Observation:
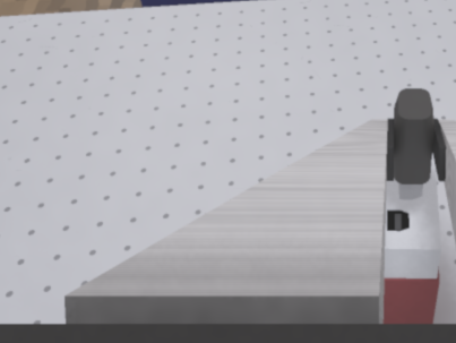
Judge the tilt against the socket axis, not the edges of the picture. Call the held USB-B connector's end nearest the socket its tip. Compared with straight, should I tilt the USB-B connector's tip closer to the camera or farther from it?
Closer to the camera.
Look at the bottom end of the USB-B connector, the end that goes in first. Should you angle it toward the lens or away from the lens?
toward
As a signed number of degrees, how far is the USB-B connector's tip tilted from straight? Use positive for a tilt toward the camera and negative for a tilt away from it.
-2.3°
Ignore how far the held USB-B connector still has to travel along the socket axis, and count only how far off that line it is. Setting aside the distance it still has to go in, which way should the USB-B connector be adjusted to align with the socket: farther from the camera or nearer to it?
Farther
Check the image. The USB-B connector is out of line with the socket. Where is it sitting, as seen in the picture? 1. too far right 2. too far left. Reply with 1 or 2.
1
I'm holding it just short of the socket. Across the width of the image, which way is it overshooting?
To the right.
